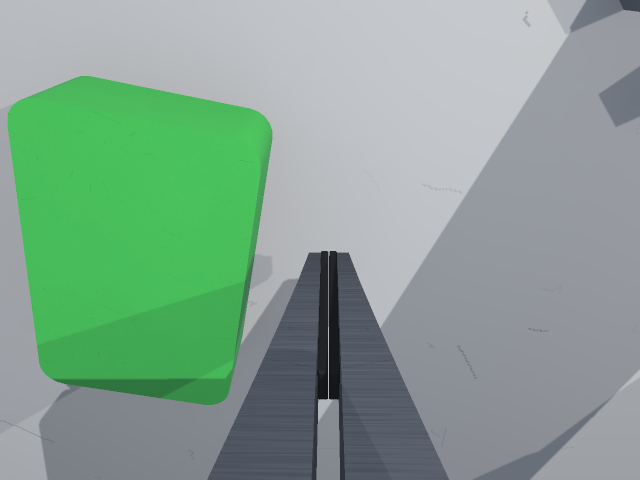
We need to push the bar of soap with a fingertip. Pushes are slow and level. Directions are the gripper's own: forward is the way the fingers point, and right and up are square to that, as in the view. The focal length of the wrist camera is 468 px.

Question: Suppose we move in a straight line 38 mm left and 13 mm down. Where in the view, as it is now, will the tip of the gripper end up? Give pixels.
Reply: (192, 301)

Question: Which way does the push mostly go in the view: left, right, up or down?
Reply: left

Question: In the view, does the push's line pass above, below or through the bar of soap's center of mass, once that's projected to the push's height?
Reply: Below it

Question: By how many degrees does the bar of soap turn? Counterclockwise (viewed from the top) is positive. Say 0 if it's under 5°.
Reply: -17
